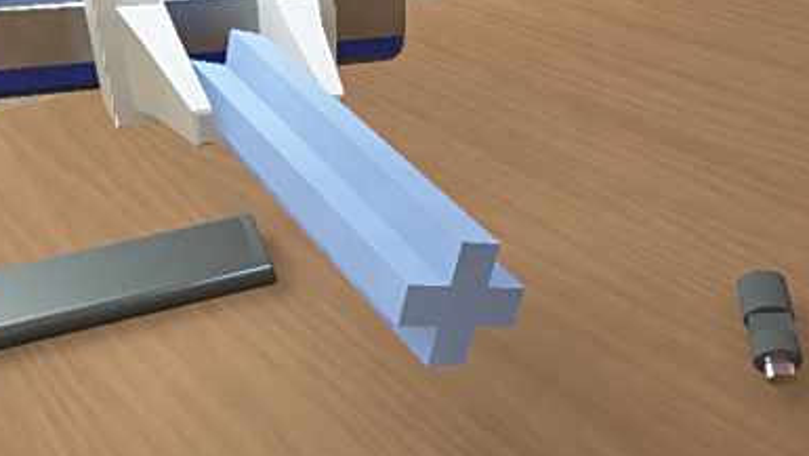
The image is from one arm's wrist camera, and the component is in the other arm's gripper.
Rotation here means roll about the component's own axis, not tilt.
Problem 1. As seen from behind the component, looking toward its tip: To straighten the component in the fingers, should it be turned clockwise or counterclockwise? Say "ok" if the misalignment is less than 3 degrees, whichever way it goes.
clockwise
